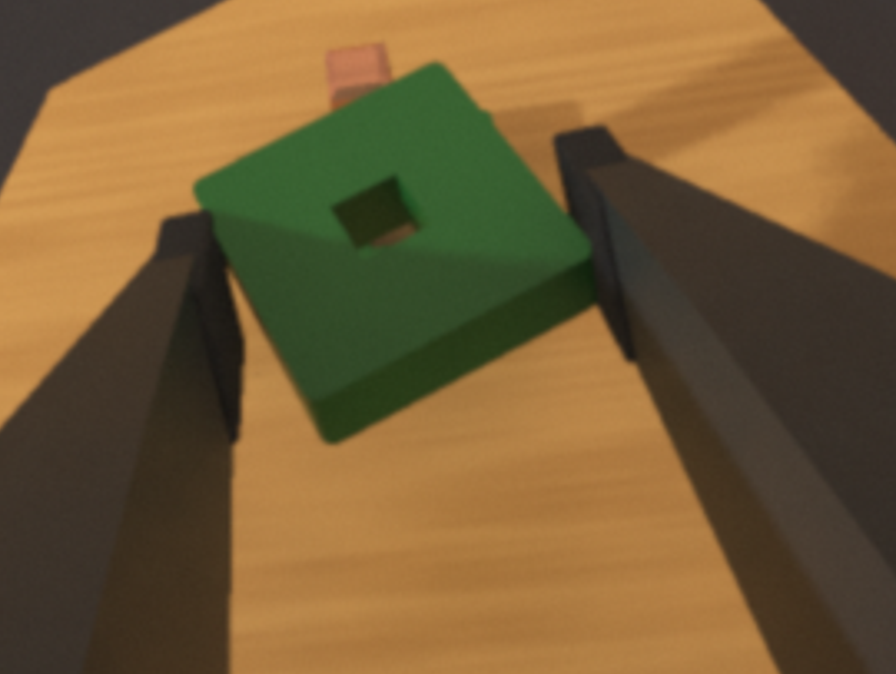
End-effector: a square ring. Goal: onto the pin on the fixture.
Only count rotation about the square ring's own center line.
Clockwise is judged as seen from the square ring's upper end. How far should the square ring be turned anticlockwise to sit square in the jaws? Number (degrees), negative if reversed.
-18
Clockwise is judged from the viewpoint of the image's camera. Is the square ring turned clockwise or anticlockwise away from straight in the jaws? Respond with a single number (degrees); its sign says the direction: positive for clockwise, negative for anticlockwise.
-18
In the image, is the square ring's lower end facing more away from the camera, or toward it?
away
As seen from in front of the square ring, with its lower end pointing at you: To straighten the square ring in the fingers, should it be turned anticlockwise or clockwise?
anticlockwise
